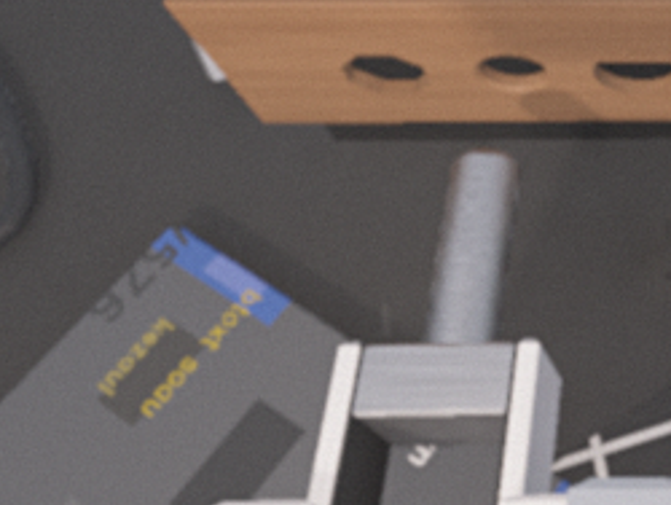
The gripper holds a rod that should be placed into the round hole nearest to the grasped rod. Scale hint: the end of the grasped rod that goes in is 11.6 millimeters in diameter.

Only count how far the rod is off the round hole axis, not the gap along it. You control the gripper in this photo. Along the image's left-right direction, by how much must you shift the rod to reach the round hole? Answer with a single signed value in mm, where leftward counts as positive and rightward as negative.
-2.0 mm
